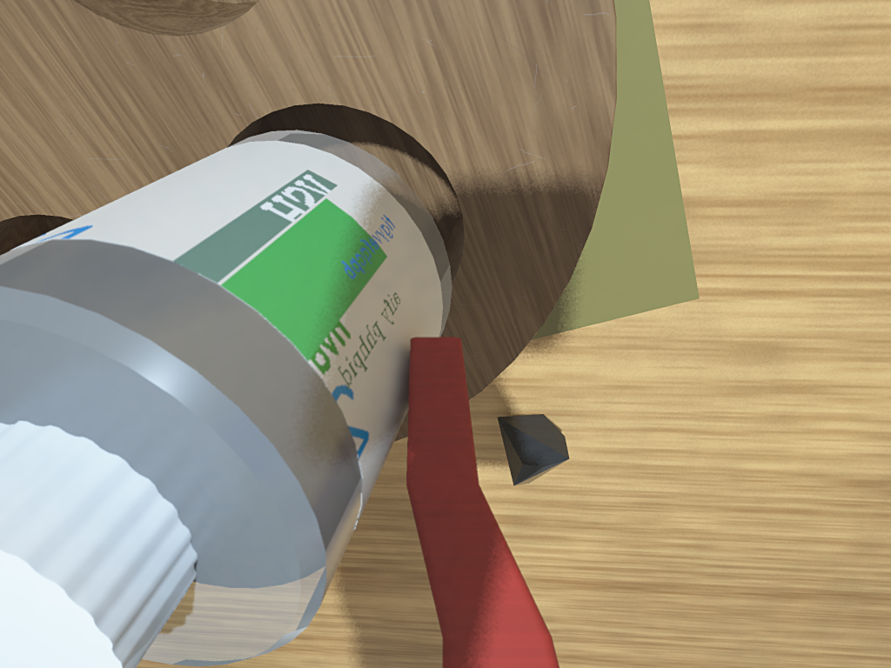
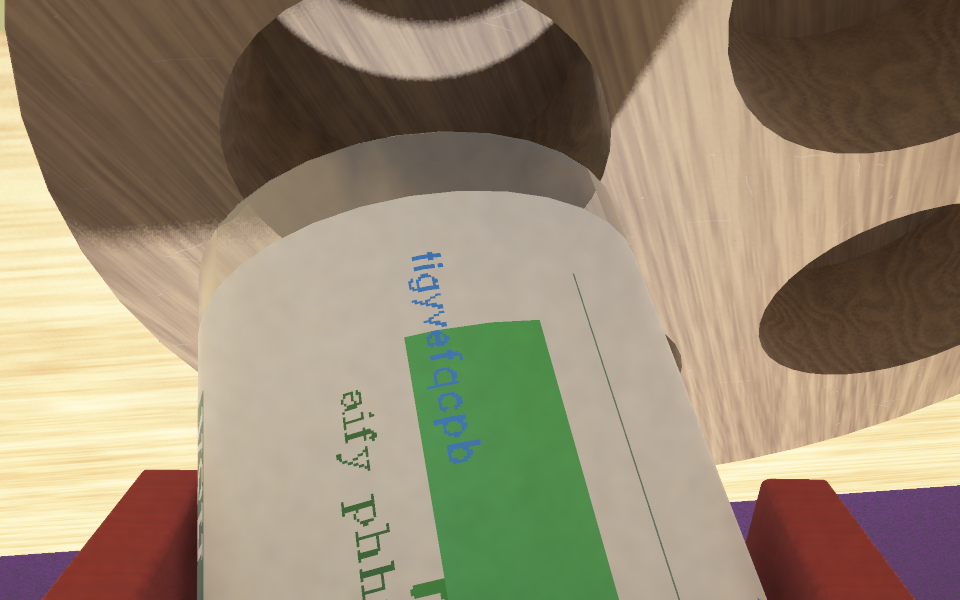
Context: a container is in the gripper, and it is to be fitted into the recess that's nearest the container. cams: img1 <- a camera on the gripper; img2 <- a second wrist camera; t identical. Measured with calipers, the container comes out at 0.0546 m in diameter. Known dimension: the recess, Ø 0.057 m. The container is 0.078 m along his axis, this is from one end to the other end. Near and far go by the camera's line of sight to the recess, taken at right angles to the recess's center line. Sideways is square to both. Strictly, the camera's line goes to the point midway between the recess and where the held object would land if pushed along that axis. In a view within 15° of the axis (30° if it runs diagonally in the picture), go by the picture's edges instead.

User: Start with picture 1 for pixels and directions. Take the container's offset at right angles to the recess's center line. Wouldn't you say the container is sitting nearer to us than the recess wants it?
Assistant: Yes
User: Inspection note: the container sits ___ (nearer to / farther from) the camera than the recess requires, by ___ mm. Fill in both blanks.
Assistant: Nearer to, 2 mm
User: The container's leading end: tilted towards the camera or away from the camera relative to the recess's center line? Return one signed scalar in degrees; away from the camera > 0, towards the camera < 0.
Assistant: 3
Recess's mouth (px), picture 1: (337, 232)
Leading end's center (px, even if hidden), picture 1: (319, 269)
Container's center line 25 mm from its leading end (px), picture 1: (259, 333)
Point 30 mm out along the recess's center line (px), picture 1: (302, 310)
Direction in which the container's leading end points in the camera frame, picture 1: [0.22, -0.50, 0.84]
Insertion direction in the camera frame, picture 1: [0.08, -0.61, 0.79]
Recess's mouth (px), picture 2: (420, 161)
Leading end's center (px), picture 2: (417, 268)
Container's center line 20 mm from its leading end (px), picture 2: (443, 404)
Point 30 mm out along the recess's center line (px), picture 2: (422, 324)
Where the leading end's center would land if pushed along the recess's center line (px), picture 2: (417, 172)
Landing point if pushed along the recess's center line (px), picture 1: (339, 224)
